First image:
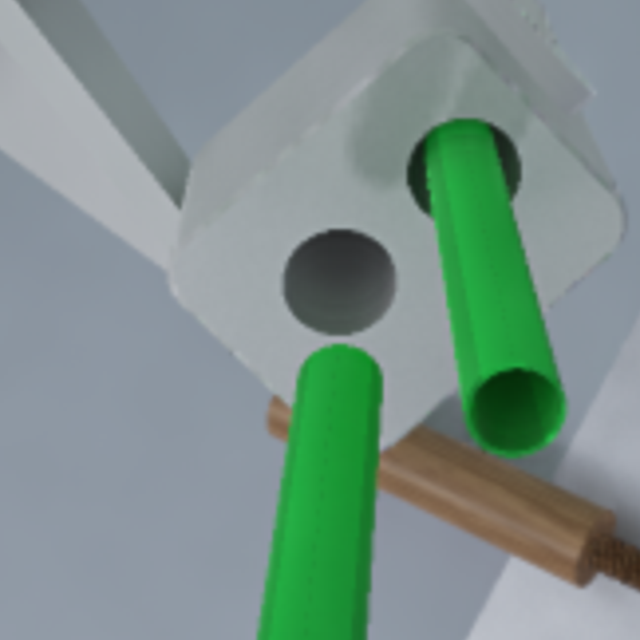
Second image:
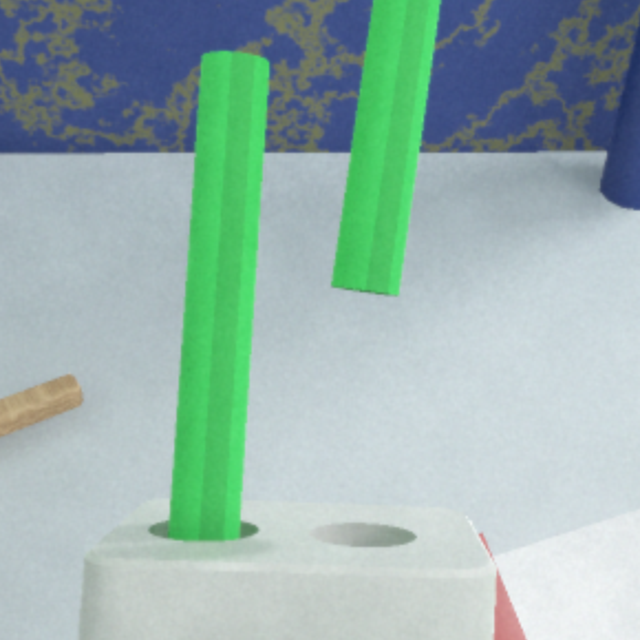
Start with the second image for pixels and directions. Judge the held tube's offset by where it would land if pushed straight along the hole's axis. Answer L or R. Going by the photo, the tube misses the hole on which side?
L
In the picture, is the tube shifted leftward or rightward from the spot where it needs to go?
It's shifted leftward.
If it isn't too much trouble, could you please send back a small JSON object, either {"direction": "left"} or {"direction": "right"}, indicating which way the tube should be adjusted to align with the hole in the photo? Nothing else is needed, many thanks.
{"direction": "right"}
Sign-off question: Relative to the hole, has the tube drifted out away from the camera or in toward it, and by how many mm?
In toward the camera, 1.4 mm
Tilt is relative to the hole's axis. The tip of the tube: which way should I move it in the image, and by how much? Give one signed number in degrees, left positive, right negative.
-5°
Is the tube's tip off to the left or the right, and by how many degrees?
The left, 5°
